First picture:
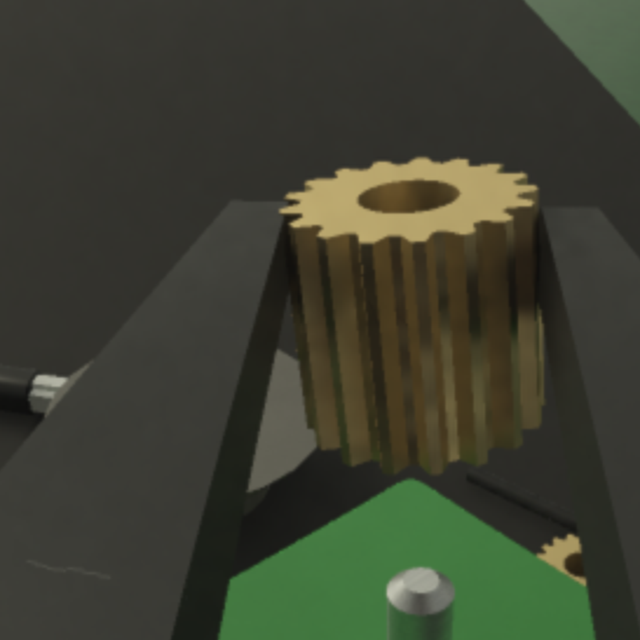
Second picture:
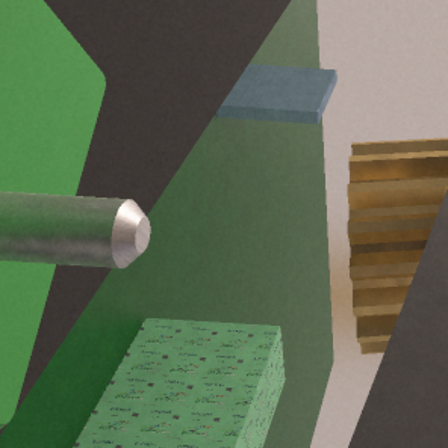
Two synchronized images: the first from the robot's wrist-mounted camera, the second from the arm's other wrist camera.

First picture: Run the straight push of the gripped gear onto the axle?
Not yet. Swing the gripped gear's rear end 5° to the right and 6° toward the viewer, pivoting on its leading end. Then push it straight on.
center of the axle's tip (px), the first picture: (420, 580)
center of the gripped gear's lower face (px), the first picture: (425, 410)
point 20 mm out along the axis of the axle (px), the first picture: (424, 436)
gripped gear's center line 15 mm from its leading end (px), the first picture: (413, 266)
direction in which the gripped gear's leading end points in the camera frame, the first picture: [0.07, 0.96, 0.26]
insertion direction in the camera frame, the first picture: [-0.02, 0.93, 0.36]
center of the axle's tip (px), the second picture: (143, 234)
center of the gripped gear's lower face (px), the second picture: (359, 246)
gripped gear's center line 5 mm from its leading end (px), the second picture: (406, 243)
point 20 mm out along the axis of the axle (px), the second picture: (331, 246)
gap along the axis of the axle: 23 mm
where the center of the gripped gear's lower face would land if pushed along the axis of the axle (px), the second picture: (144, 233)
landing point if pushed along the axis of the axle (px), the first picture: (420, 577)
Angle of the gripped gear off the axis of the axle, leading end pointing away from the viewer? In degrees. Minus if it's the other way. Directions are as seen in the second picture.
-3
